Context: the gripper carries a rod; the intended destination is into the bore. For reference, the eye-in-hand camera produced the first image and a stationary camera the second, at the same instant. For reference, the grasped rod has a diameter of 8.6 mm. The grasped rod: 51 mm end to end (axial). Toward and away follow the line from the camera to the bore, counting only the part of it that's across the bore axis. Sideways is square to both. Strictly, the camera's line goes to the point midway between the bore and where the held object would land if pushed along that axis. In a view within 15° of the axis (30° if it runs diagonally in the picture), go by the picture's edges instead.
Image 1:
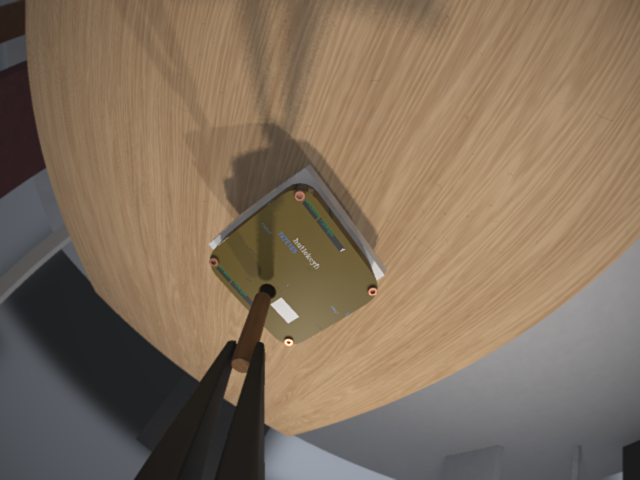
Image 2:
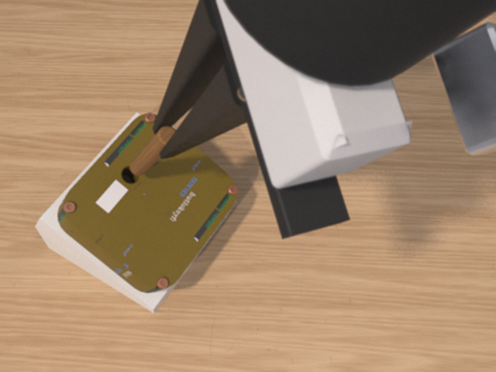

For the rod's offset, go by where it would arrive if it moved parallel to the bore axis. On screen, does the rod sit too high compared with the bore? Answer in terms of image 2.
Yes
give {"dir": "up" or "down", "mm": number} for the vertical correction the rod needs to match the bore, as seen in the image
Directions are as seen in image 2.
{"dir": "down", "mm": 1.0}
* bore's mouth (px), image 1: (267, 291)
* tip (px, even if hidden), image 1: (262, 298)
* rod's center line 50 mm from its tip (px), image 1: (241, 364)
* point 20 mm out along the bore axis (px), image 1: (260, 311)
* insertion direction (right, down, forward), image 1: [0.00, -0.33, 0.94]
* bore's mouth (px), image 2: (131, 174)
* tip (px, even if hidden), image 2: (138, 167)
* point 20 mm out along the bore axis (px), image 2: (140, 163)
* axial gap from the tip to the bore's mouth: 10.0 mm
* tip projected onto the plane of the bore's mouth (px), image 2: (133, 172)
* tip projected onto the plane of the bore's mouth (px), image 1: (266, 289)
